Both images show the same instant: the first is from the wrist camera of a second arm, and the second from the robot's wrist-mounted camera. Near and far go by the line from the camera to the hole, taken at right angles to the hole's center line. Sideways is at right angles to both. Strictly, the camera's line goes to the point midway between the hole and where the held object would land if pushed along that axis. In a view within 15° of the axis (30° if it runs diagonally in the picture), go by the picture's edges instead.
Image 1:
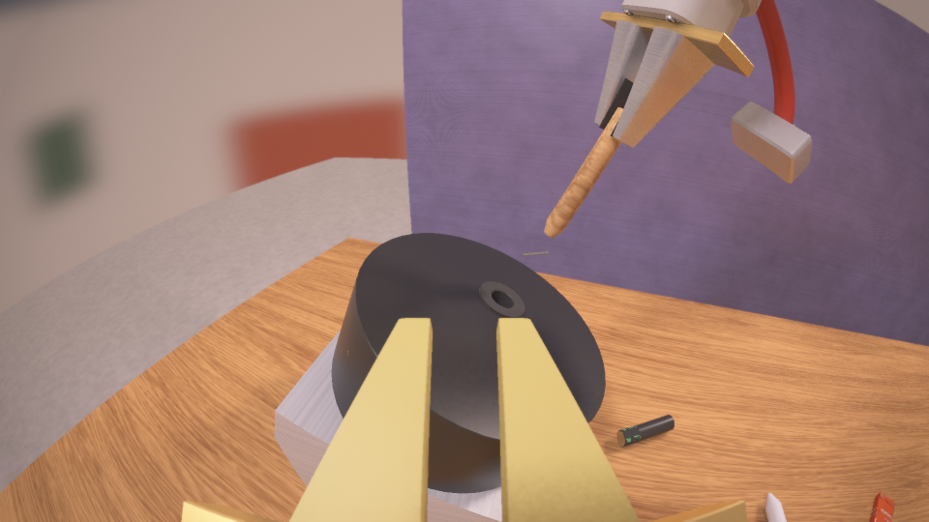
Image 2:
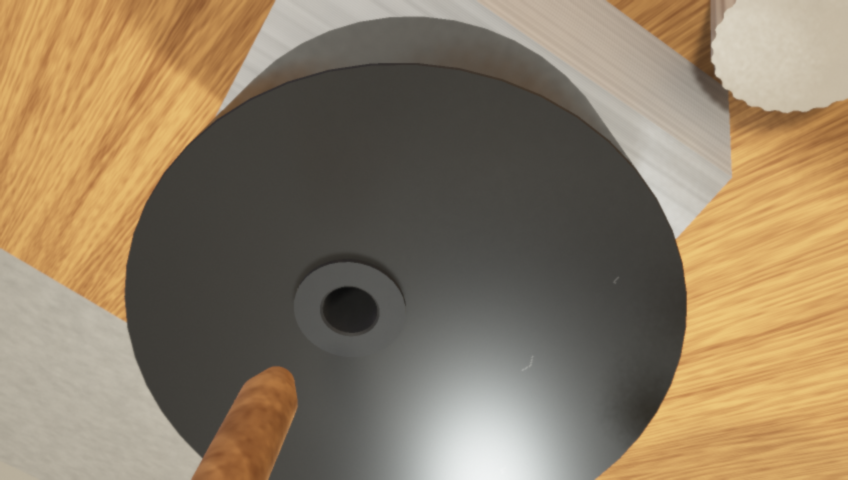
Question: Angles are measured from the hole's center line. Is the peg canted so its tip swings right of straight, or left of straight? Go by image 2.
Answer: Right

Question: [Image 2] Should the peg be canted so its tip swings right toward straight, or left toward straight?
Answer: Left

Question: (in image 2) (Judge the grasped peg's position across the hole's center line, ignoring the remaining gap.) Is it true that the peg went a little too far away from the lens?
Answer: No

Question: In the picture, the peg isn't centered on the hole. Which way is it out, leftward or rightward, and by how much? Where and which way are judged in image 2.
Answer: Leftward, 10.7 mm

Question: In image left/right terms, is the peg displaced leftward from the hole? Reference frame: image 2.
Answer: Yes

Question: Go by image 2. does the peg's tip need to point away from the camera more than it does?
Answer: no
